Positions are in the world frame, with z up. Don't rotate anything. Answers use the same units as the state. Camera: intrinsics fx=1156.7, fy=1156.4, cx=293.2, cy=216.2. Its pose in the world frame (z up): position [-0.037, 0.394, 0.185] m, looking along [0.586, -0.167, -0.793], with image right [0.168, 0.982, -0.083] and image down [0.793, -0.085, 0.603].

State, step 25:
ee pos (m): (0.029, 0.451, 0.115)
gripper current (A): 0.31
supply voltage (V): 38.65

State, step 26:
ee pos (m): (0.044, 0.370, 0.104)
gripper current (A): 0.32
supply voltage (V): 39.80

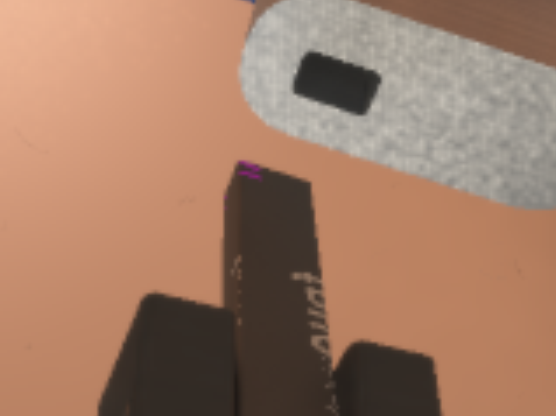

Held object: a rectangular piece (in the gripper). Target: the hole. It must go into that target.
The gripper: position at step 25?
(0.029, 0.451, 0.115)
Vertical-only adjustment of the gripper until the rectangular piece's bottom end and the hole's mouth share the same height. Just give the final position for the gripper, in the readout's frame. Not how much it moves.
(0.044, 0.370, 0.084)
